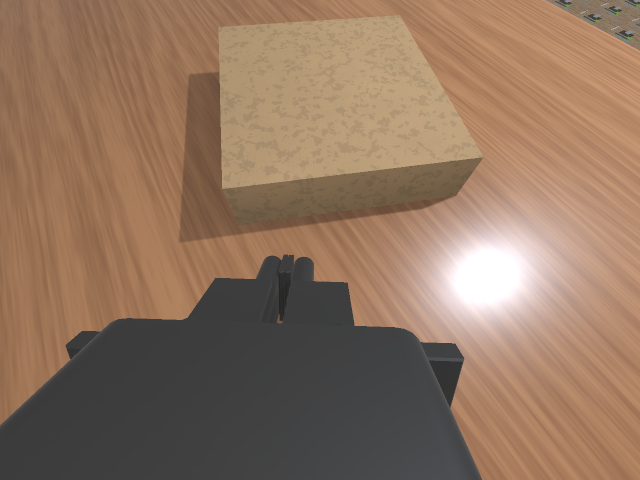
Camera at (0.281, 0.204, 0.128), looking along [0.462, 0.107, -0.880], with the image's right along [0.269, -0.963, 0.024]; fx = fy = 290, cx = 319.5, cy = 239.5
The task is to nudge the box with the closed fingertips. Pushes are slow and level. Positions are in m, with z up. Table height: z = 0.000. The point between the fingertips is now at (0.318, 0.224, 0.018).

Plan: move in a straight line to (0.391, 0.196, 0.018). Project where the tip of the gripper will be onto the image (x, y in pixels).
(386, 162)

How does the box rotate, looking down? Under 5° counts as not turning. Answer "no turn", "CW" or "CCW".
CCW

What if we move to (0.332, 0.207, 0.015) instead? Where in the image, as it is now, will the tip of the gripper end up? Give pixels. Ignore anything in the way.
(338, 261)
